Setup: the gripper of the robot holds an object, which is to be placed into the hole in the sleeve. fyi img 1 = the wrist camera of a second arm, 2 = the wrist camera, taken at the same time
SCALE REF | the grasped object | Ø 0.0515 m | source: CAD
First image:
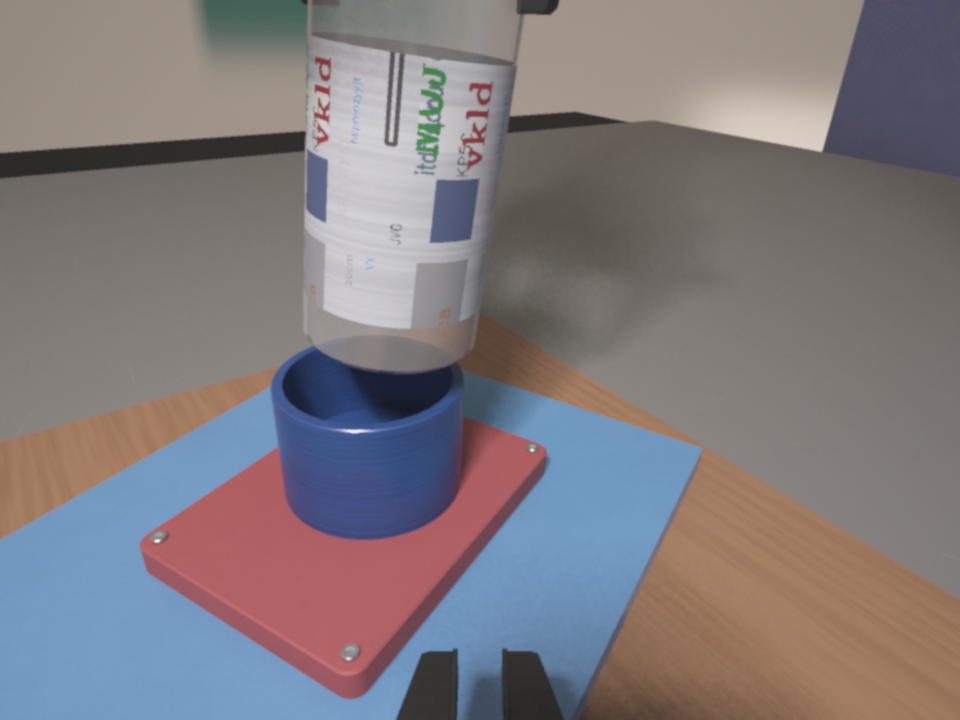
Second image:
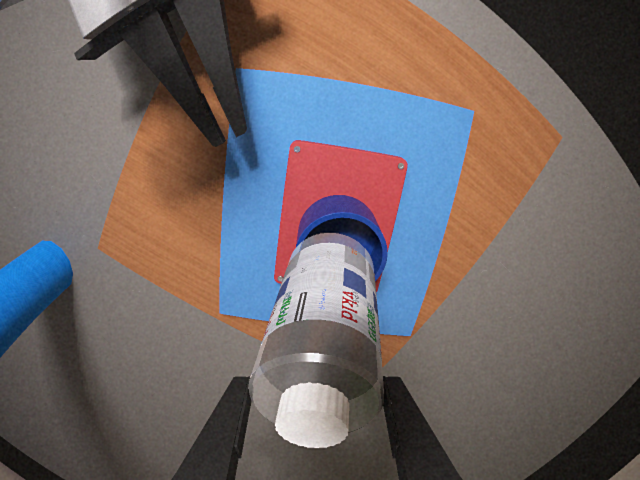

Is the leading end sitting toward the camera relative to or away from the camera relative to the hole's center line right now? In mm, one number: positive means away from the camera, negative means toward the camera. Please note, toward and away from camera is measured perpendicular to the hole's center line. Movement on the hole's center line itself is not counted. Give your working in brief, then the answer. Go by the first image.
The first image: leading end at x=390, y=334, hole at x=369, y=376
The second image: leading end at x=331, y=270, hole at x=341, y=256
Let g be the gap along the axis, d the offset away from the first image's camera, and s the offset to the right in the first image
s ≈ 7.1 mm
In the first image it looks 12.4 mm out along the axis: 0.87 g + 0.5 d - 0.01 s = 12.4
In the second image it looks 7.0 mm out along the axis: 0.44 g + 0.84 d + 0.33 s = 7.0
Solving: g = 15.9 mm, d = -2.8 mm
Answer: -2.8
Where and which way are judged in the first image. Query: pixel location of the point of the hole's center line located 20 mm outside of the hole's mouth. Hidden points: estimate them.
x=366, y=319
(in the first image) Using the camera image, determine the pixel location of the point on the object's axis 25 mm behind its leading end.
x=397, y=257
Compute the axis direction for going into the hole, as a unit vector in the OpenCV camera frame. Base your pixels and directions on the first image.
[-0.04, 0.88, 0.48]
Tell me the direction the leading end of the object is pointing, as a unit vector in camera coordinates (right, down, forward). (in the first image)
[-0.14, 0.87, 0.47]
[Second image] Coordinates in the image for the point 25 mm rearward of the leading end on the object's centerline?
x=328, y=293
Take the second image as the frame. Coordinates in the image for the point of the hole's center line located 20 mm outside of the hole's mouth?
x=343, y=271
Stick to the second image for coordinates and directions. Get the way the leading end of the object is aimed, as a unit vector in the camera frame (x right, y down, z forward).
[0.09, -0.42, 0.90]
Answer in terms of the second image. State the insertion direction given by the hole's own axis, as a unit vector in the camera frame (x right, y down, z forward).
[0.00, -0.37, 0.93]
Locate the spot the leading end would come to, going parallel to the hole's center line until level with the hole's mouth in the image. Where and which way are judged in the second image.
x=330, y=258
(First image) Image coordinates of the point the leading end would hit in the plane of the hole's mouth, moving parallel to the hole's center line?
x=391, y=380
